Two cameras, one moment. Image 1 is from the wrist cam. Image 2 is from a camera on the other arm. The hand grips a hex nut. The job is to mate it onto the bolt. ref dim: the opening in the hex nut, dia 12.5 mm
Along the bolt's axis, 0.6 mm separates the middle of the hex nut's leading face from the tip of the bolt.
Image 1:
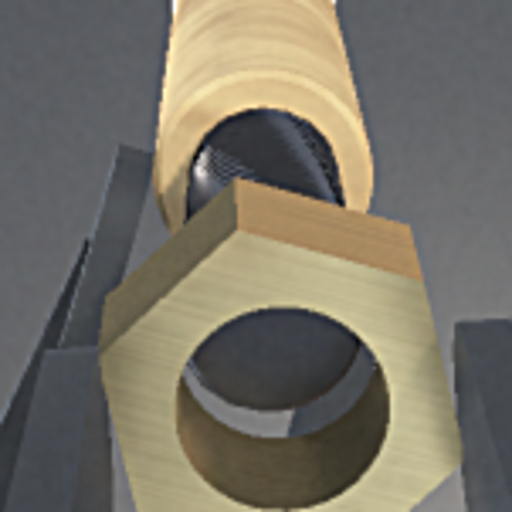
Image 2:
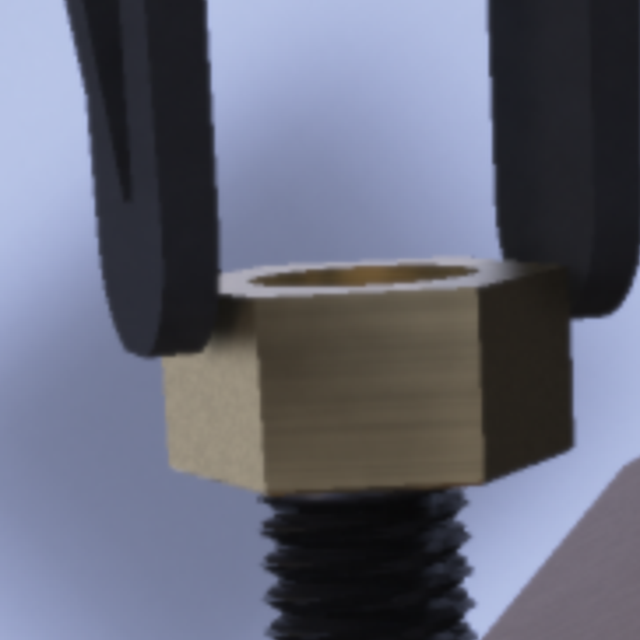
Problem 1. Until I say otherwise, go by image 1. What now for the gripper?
Swing the hex nut's back end 3° toward the camera, pivoting on its leading end. Move the hex nut 1.0 mm toward the camera. Then push it straight on.
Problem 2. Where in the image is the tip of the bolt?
[271, 325]
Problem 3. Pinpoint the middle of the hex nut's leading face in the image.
[277, 343]
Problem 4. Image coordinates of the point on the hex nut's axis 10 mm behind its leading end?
[282, 408]
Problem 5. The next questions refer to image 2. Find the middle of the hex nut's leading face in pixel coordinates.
[372, 461]
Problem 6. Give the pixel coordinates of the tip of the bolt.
[360, 471]
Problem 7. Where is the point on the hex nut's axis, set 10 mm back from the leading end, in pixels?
[363, 279]
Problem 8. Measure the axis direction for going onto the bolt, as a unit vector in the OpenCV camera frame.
[0.06, 0.99, 0.15]
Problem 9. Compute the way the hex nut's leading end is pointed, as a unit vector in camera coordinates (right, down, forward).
[0.05, 0.98, 0.19]
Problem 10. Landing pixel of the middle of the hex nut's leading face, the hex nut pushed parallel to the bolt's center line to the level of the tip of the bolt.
[372, 472]
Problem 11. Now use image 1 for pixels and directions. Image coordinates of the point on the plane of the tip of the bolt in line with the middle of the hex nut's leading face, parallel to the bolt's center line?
[277, 339]
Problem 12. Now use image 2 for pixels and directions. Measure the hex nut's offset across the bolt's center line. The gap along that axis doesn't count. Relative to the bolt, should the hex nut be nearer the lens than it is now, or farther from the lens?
Farther
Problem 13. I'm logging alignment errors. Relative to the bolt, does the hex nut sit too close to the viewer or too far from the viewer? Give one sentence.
It sits too close to the viewer.
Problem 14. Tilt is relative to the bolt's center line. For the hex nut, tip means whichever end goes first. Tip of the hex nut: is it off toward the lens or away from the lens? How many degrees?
Away from the lens, 2°
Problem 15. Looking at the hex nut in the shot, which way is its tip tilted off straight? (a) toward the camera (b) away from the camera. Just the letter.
b
